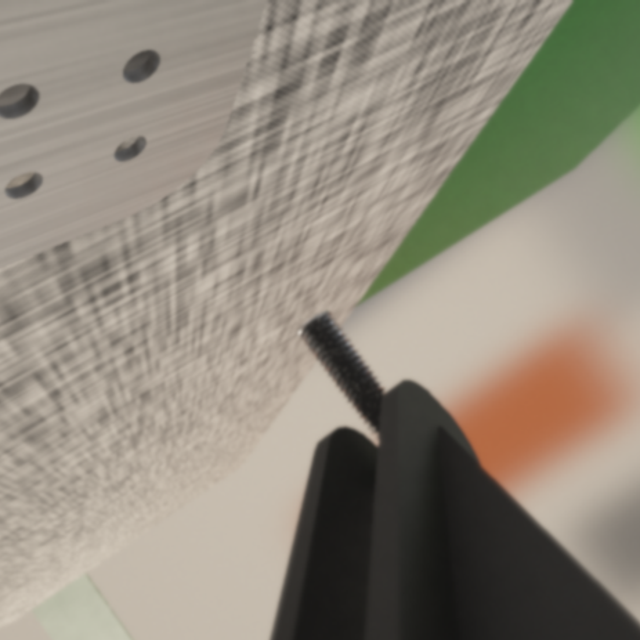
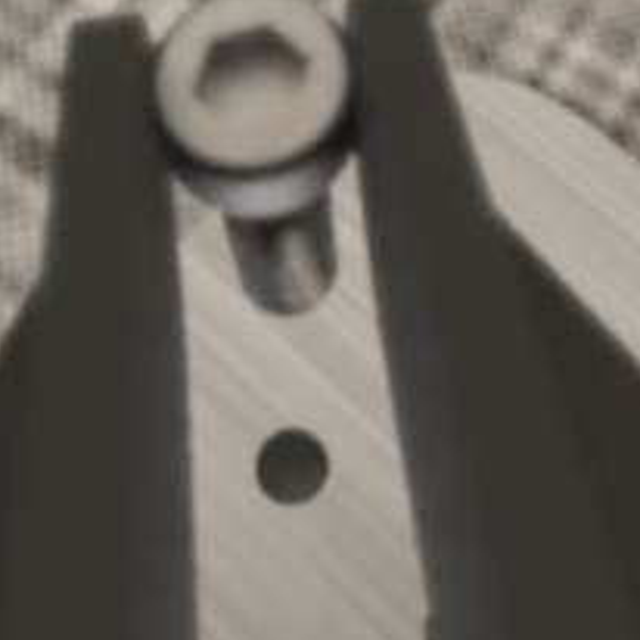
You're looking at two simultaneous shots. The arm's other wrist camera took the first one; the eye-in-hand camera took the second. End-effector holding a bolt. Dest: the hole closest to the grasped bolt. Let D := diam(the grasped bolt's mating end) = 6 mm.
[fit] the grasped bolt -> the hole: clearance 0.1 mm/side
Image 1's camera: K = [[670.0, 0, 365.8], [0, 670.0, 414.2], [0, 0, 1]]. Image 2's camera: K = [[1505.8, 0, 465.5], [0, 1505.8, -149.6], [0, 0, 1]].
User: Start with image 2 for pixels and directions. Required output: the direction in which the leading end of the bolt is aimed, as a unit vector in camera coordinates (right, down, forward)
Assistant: [-0.04, 0.54, 0.84]
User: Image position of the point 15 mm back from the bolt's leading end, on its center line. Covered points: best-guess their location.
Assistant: (271, 178)
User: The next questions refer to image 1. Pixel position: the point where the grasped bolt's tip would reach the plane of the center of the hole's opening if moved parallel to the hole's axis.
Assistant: (136, 72)
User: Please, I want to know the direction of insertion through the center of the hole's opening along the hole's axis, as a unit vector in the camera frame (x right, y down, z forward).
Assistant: [-0.58, -0.82, 0.01]
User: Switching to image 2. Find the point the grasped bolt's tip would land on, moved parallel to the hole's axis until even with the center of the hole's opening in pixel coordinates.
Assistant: (306, 464)
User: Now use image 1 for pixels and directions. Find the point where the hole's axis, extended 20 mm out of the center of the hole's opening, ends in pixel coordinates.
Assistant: (220, 177)
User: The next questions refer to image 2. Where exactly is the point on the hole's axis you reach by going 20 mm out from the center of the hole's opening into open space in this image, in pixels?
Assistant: (283, 395)
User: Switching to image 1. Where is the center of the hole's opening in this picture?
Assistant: (141, 66)
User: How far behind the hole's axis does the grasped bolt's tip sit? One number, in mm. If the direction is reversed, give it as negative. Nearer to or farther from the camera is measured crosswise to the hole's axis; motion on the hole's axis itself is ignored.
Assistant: 0.4
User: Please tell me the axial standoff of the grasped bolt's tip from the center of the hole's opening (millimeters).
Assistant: 44.9
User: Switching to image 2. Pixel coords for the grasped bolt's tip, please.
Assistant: (289, 269)
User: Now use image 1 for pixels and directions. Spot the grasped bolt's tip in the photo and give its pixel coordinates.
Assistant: (313, 321)
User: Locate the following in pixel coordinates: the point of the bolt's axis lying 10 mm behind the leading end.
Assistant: (353, 376)
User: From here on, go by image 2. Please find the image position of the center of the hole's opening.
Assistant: (292, 465)
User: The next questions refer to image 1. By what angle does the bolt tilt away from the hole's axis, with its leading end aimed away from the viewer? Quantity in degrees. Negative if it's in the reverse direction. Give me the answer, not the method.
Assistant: 3
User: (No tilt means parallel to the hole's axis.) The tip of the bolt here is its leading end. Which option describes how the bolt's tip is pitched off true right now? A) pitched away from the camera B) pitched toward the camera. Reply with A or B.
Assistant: A
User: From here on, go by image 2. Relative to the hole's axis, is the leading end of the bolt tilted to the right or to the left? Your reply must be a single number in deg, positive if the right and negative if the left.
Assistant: 1
